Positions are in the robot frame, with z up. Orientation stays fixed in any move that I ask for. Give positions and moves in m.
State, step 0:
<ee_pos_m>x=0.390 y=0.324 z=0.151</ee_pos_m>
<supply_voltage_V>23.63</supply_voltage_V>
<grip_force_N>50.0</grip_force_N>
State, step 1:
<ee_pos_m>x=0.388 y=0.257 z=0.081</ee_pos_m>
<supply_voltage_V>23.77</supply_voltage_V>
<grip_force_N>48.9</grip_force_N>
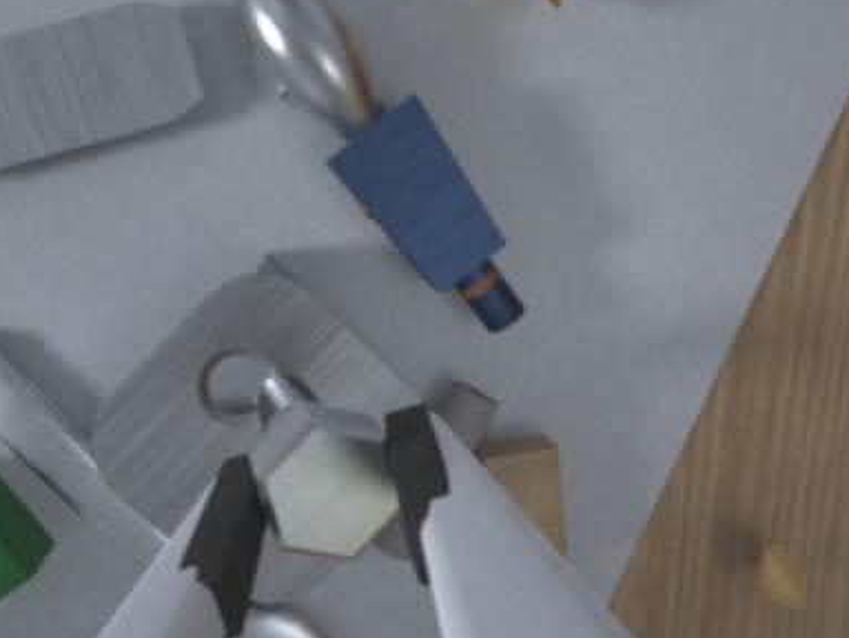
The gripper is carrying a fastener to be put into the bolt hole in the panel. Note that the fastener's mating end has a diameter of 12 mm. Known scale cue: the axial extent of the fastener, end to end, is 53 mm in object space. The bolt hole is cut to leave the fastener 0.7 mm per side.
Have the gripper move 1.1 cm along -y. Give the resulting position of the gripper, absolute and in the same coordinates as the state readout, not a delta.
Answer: x=0.388 y=0.246 z=0.081

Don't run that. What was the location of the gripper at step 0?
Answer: x=0.390 y=0.324 z=0.151

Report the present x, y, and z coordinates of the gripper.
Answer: x=0.388 y=0.257 z=0.081
